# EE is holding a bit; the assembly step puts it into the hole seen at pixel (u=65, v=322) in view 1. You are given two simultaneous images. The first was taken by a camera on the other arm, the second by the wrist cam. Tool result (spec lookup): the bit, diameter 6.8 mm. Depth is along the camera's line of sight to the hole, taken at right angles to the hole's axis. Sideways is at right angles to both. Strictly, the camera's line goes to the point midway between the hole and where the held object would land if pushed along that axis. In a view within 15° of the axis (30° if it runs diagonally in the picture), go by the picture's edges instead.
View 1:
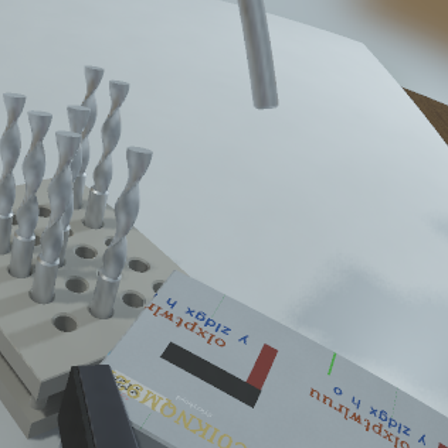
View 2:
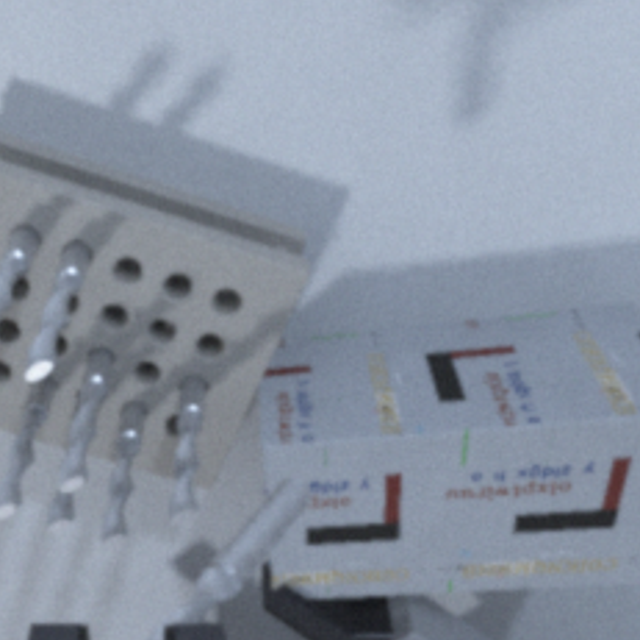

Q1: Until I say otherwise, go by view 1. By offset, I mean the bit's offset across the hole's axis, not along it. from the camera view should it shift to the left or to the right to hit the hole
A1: to the left
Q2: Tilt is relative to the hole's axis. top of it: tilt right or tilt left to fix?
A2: right
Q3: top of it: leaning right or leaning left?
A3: left
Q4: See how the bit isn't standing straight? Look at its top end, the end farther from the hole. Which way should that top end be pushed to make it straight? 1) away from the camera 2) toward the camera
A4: 2
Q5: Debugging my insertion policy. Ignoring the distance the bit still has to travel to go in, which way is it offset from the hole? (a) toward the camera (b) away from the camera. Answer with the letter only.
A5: b
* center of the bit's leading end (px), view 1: [266, 108]
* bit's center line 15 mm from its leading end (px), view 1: [258, 49]
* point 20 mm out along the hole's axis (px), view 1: [77, 269]
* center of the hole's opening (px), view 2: [178, 426]
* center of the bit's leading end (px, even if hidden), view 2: [296, 491]
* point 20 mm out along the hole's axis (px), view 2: [174, 468]
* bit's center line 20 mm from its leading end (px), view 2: [253, 543]
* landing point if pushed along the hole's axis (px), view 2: [283, 317]
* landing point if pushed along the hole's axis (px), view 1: [195, 316]
